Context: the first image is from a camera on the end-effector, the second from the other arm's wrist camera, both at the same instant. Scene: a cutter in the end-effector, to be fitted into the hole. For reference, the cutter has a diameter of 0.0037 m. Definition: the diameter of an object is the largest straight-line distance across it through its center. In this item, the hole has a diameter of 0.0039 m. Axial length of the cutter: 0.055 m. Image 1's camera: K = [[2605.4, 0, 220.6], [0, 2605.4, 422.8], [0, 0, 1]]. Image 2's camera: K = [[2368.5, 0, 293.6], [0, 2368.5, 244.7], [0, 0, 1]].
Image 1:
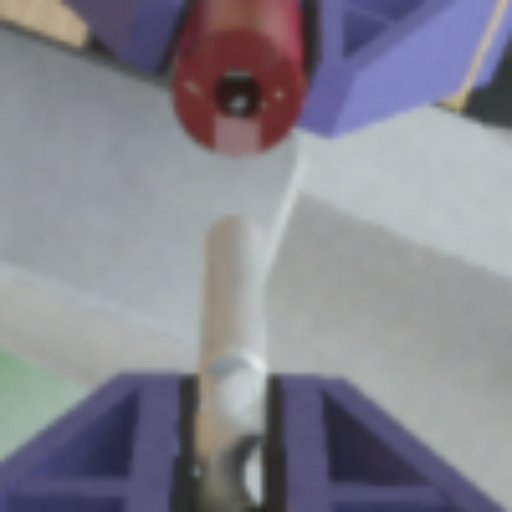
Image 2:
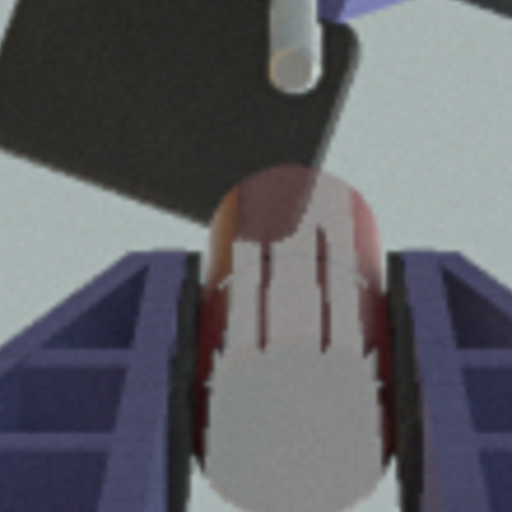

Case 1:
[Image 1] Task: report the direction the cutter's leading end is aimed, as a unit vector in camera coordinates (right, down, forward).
[0.01, -0.37, 0.93]
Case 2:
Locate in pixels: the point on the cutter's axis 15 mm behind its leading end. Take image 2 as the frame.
(294, 17)
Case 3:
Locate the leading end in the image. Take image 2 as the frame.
(294, 70)
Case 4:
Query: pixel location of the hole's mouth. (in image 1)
(237, 94)
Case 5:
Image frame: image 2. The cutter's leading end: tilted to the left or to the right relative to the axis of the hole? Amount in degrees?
0°
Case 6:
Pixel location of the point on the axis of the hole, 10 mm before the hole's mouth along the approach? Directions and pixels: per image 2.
(294, 189)
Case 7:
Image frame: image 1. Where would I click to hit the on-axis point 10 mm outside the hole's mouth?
(237, 129)
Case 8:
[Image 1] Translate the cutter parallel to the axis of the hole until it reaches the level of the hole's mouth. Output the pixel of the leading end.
(237, 94)
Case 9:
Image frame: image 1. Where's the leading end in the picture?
(234, 241)
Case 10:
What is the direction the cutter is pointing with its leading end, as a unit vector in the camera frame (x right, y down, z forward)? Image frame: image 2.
[0.00, 0.35, -0.94]
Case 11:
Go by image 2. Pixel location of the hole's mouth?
(294, 245)
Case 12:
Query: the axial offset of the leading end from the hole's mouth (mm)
36 mm
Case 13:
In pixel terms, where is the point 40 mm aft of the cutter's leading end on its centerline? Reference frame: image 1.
(228, 494)
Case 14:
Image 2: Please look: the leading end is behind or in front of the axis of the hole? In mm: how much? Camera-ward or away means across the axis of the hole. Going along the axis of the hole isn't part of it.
0 mm
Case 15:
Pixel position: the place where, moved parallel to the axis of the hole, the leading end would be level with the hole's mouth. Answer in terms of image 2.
(294, 245)
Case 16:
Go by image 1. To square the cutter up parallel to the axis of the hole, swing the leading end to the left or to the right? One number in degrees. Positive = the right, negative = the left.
0
